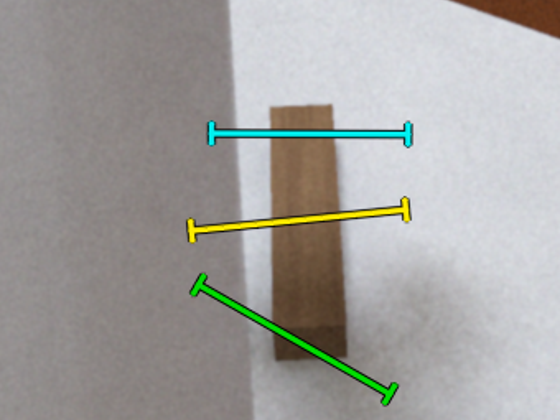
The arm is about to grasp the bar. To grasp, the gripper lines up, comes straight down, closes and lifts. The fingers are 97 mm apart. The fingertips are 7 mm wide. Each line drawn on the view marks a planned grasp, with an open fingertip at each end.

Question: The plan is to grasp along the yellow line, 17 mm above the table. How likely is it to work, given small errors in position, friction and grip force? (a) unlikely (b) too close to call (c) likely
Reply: c
